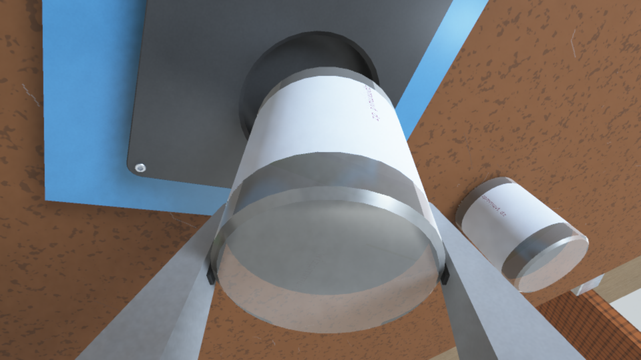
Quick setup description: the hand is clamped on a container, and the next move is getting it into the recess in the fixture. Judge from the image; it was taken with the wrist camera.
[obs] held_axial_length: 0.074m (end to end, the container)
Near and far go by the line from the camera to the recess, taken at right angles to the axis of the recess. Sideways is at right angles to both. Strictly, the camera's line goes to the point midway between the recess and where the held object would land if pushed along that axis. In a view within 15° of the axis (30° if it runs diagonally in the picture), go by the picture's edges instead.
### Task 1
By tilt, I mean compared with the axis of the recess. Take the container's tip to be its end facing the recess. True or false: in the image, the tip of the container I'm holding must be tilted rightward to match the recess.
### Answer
False

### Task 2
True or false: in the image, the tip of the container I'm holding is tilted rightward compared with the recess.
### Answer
True

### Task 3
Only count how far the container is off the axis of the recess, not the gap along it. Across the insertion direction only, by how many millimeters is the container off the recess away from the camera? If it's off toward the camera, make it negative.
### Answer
+5 mm

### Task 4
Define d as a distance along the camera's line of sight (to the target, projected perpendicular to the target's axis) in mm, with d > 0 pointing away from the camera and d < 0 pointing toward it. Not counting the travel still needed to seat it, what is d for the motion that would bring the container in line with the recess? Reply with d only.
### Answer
-5

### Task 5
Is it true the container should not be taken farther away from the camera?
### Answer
Yes
